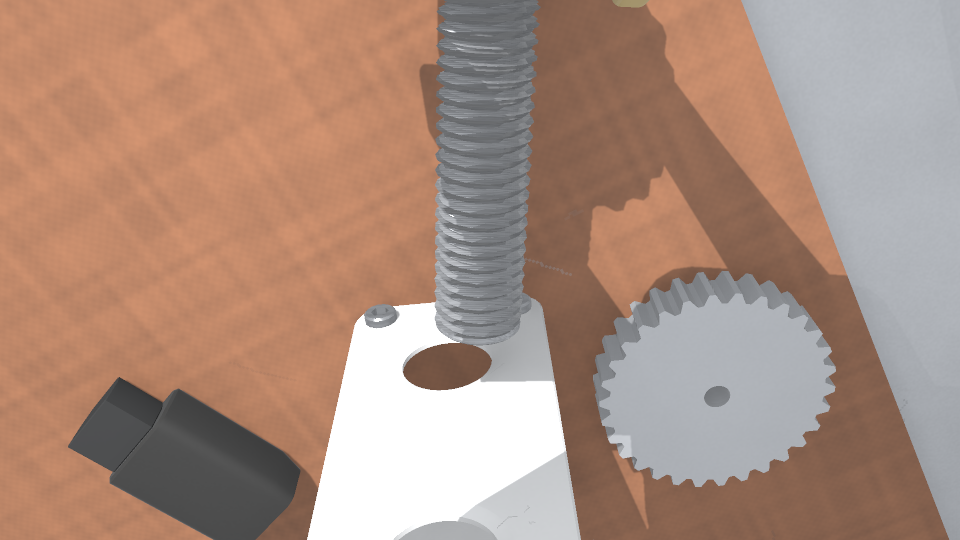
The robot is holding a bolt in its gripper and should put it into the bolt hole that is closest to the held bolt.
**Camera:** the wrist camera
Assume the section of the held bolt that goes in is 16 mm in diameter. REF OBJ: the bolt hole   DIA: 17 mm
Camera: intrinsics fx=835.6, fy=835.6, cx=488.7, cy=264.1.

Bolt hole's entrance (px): (446, 359)
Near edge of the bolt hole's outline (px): (448, 385)
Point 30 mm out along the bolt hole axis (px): (426, 213)
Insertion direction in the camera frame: [0.09, 0.88, 0.46]
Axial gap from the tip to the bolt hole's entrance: 7.9 mm
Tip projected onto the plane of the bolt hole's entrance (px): (481, 360)
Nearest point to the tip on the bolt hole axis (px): (441, 323)
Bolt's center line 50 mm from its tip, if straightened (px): (446, 48)

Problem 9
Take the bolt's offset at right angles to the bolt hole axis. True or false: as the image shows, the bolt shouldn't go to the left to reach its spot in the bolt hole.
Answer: False

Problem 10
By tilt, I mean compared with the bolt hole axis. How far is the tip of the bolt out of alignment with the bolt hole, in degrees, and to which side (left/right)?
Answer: 7 degrees, left

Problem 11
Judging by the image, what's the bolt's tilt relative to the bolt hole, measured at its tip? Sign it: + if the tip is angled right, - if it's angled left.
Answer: -7°

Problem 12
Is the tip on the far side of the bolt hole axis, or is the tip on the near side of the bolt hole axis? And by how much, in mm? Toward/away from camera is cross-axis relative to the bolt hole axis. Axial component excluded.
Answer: Near side, 1.9 mm

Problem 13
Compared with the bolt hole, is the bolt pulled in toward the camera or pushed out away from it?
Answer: Pulled in

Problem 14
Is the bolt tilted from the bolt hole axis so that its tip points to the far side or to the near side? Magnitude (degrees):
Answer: 0 degrees
